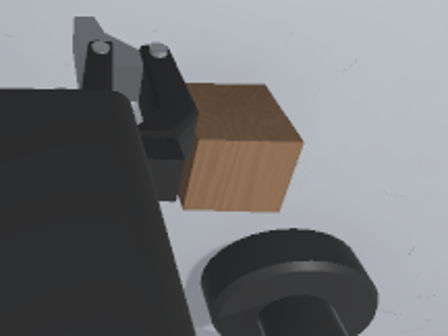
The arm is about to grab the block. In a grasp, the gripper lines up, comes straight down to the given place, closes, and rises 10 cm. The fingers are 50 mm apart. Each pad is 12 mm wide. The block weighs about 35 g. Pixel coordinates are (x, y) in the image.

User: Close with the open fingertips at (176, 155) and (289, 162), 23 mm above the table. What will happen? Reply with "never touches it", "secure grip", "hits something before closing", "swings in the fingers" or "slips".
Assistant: secure grip
